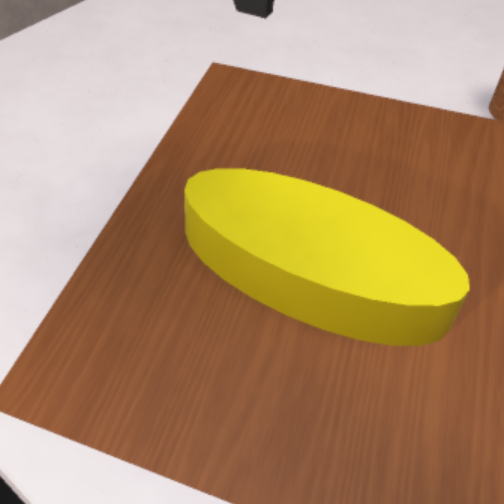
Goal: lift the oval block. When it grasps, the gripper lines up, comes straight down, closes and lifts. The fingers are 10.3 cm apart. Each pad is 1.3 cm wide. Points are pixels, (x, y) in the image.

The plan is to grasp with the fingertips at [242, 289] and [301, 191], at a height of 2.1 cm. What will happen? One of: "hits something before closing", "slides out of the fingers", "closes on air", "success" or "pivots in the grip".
success
